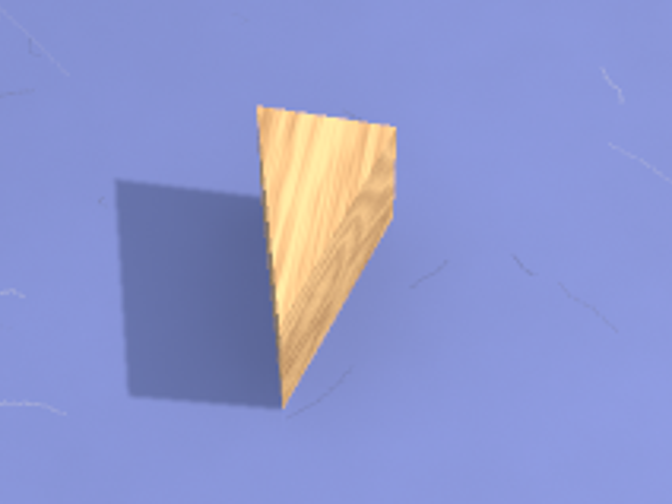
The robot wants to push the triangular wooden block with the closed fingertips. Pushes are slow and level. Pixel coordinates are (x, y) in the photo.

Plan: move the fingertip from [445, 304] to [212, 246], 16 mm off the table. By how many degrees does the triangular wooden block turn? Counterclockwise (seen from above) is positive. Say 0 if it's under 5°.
-44
